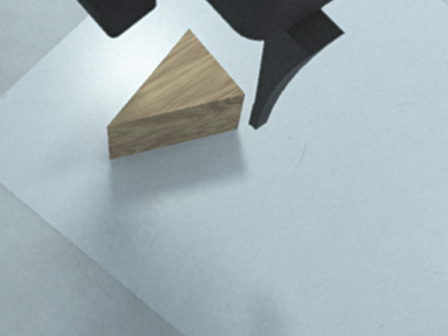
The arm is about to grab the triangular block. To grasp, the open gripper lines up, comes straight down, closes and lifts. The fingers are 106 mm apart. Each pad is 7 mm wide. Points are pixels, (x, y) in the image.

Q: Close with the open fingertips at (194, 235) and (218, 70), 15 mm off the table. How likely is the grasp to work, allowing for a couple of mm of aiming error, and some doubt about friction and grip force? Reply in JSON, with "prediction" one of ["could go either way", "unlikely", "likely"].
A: {"prediction": "could go either way"}
